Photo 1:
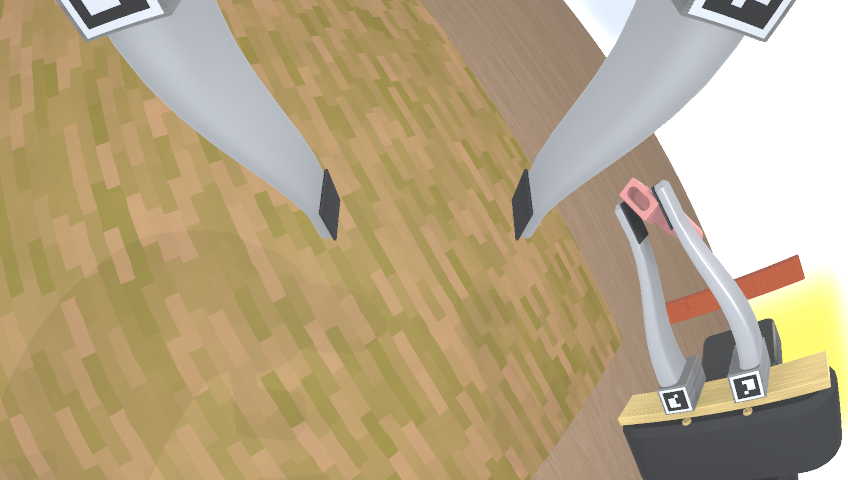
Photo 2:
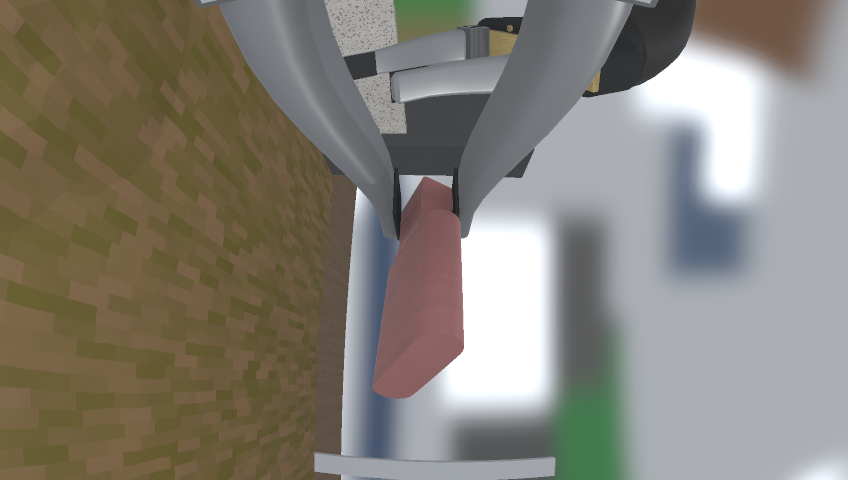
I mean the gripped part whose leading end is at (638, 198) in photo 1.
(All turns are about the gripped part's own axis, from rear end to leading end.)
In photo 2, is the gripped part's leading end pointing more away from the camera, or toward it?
Away

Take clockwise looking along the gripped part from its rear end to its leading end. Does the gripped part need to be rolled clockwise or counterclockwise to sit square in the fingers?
Counterclockwise
